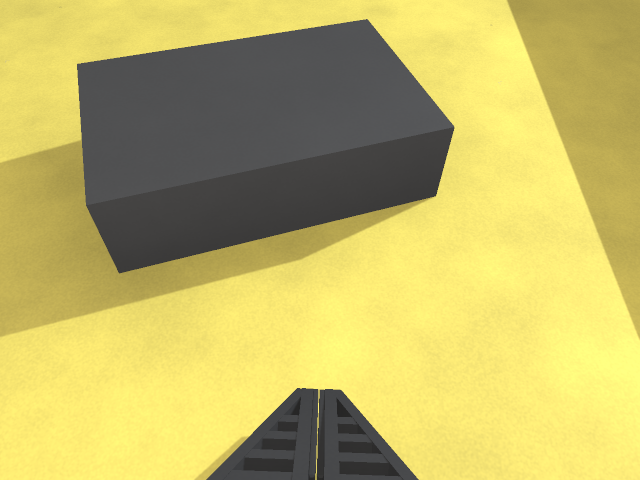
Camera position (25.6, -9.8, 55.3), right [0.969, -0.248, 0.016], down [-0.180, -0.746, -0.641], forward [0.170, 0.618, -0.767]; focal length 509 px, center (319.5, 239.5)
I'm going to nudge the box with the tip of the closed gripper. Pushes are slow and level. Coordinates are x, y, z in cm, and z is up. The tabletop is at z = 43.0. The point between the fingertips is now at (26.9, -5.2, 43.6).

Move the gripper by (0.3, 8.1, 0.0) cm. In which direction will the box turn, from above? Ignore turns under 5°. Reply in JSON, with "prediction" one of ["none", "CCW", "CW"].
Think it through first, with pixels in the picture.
The push goes from (318, 402) to (268, 174).
In the picture, it goes mostly up.
The center of mass is at (258, 130). Projected to the push's height, it's at (260, 151).
The push's line passes through the center of mass.
Pushing up, through the center of mass, slides it with almost no turn.
Answer: {"prediction": "none"}

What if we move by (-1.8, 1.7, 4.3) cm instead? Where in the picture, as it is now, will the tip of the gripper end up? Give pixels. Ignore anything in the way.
(208, 249)

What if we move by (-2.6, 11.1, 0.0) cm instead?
(174, 131)
